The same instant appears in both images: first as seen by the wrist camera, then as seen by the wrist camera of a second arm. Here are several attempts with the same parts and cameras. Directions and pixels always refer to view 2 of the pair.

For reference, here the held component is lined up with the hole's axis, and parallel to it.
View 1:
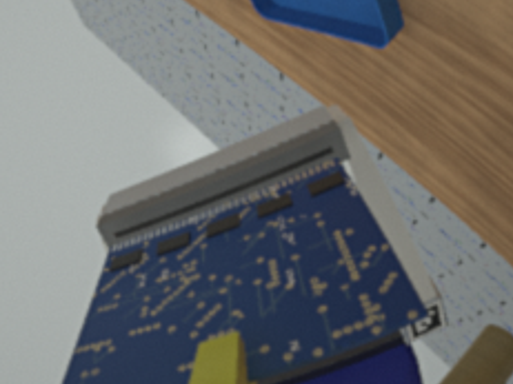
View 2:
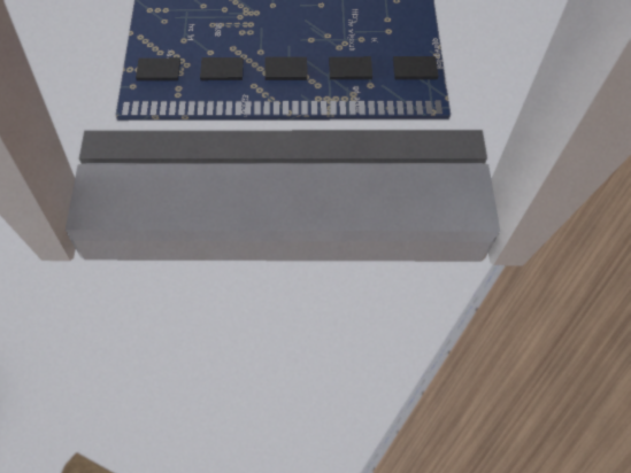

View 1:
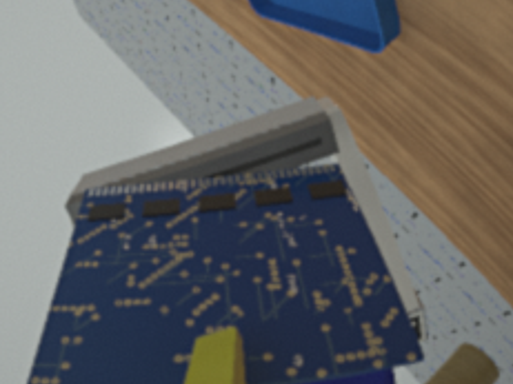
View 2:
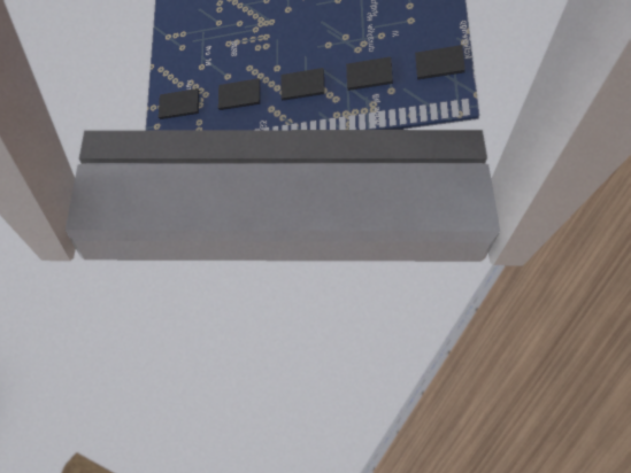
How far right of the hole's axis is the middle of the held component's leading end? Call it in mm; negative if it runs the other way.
4
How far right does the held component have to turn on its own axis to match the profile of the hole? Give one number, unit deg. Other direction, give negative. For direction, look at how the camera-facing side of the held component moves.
14
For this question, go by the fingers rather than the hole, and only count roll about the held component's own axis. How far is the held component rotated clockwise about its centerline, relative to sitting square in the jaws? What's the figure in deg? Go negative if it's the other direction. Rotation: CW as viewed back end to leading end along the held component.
19
